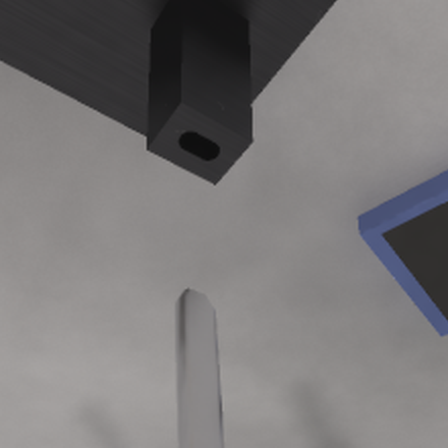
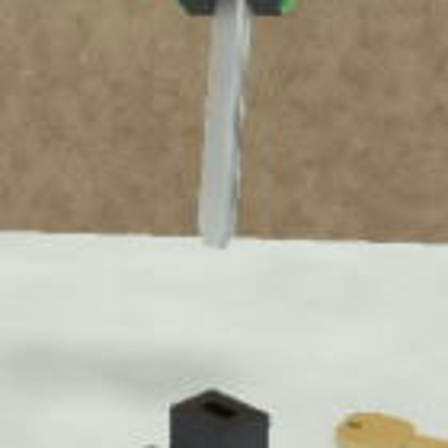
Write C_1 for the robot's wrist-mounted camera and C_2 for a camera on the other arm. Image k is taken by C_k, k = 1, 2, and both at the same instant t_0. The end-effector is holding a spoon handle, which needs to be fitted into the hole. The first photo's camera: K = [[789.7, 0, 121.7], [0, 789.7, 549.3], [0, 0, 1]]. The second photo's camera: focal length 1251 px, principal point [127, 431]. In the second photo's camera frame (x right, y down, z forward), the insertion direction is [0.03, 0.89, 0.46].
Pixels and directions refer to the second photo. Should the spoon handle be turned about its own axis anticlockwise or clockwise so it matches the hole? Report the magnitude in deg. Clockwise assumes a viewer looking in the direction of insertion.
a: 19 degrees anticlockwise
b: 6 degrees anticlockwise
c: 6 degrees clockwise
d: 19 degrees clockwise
c
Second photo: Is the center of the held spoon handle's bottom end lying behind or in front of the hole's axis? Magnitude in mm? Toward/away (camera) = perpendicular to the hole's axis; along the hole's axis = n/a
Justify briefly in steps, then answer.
The second photo: leading end at [215, 247], hole at [219, 410]
The first photo: leading end at [194, 295], hole at [199, 146]
Let g be the gap along the axis, d the offset away from the second photo's camera, and s the offset to the right in the second photo
s ≈ -1.1 mm
In the second photo it looks 33.6 mm out along the axis: 0.89 g + 0.45 d = 33.6
In the first photo it looks 26.1 mm out along the axis: 0.66 g - 0.74 d - 0.14 s = 26.1
Solving: g = 38.2 mm, d = -1.0 mm
So: in front, 1.0 mm
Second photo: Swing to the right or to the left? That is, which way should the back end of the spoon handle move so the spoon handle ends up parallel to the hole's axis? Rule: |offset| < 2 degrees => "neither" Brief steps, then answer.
Leading end at [215, 247]
30 mm back along its center line: [226, 97]
If it were straight, that would be at [215, 100]
The difference has a component of 10.4 px to the right
At about 5.08 px/mm, that's 10.4 / 5.08 = 2.0 mm
Its back end leans asin(2.0 / 30) = 4° that way, so its leading end points to the left
So: left
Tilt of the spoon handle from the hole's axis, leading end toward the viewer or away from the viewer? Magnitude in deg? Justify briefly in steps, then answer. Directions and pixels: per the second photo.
If it were straight, the spoon handle would be seen about 71° from end-on
It's seen about 81° from end-on
Its back end leans 81 - 71 = 10° away from the viewer, so its leading end points toward the viewer
So: toward, 10 degrees
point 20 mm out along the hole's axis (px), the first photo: [199, 219]
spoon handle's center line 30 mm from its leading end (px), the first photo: [199, 411]
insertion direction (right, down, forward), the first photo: [0.04, -0.93, 0.37]
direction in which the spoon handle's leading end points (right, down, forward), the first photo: [0.02, -0.85, 0.53]
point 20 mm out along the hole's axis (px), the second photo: [219, 326]
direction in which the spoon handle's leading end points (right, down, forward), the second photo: [-0.05, 0.95, 0.30]
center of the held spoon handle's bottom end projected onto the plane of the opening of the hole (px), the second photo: [214, 411]
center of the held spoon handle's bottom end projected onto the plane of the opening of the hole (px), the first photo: [195, 151]
